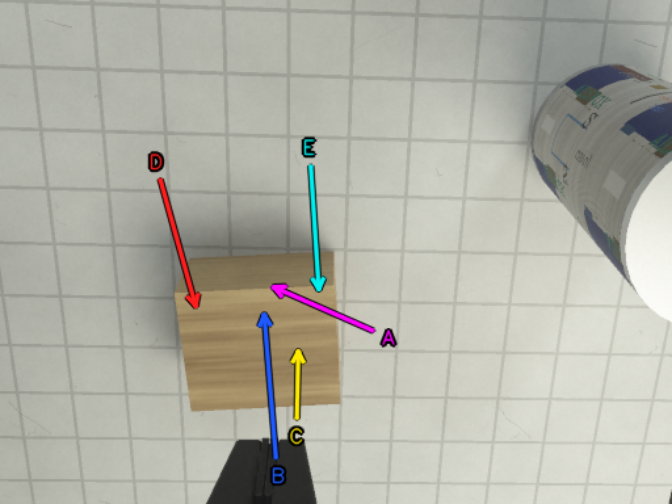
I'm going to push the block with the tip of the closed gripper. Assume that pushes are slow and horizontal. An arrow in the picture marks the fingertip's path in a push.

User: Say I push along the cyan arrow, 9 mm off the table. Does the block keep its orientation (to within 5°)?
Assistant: No
